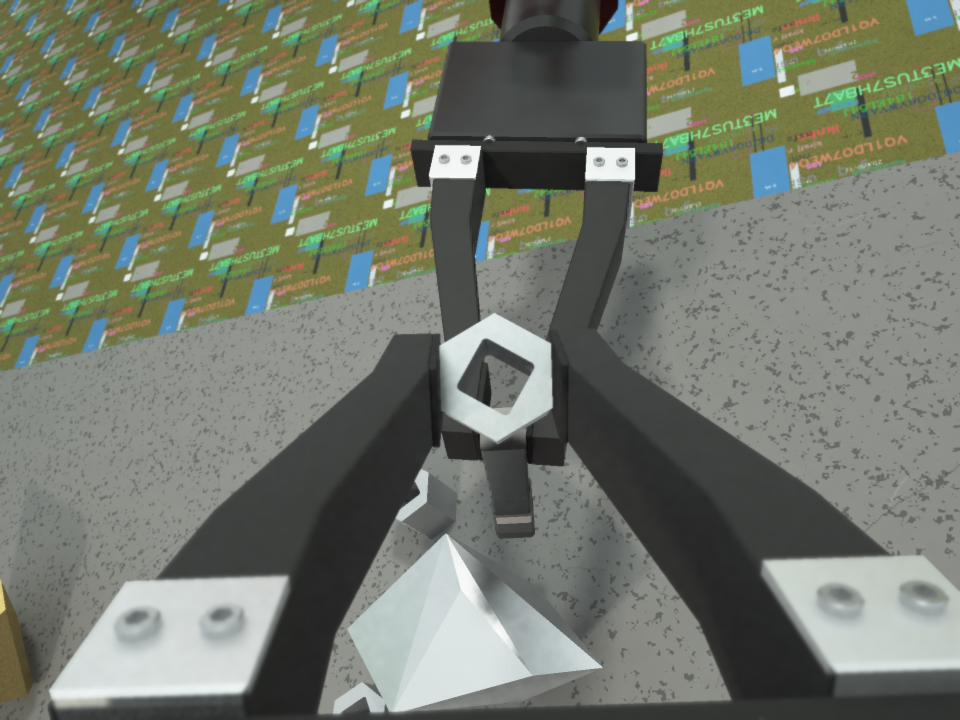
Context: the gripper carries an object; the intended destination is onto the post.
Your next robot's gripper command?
Tilt the object's rear end 20° farther from the camera, pivoting on its leading end. Twist it 32° counterclockwise, as seen from its rear end. Move the object 1.8 mm closer to the camera. Then push it straight on.
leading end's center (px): (497, 388)
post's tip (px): (502, 428)
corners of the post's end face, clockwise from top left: (479, 409), (523, 406), (526, 448), (480, 451)
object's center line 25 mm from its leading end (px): (495, 377)
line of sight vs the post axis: 22°
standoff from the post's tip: 23.1 mm
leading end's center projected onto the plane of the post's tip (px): (502, 422)
